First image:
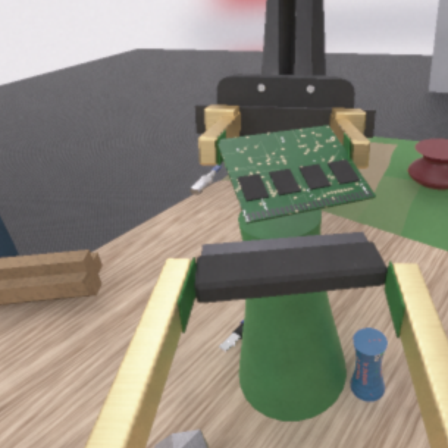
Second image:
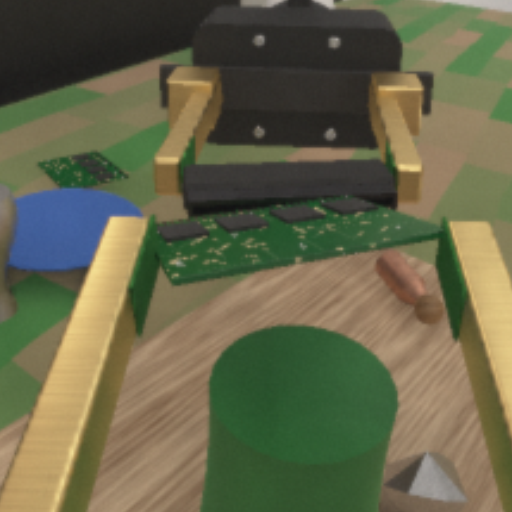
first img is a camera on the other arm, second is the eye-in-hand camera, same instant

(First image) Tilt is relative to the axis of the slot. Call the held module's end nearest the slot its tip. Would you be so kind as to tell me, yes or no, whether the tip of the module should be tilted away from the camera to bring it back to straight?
No

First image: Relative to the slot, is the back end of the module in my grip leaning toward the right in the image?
No

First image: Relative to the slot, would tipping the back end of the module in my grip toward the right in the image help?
Yes

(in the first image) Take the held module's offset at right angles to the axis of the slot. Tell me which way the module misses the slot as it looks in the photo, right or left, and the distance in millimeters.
Right, 15 millimeters

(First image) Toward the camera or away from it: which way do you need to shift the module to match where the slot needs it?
Away
